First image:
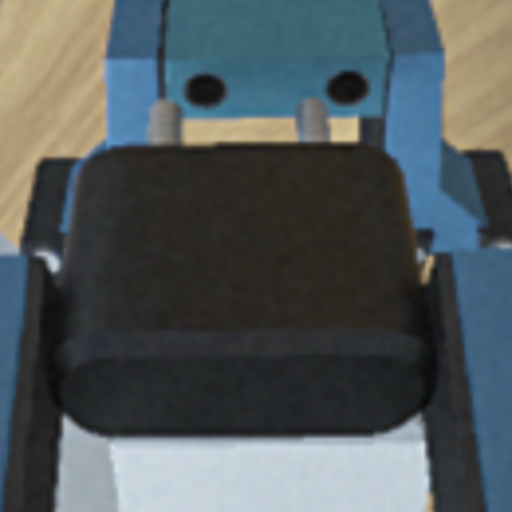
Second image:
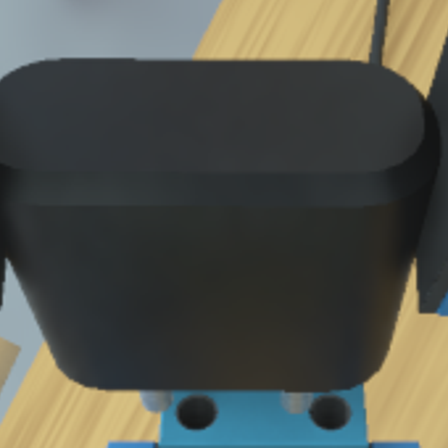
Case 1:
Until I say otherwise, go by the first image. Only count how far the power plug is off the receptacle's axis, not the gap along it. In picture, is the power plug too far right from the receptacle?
No

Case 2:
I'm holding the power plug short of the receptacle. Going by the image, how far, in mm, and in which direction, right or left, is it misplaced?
5 mm, left

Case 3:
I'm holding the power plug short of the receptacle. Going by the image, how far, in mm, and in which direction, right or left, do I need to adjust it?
5 mm, right
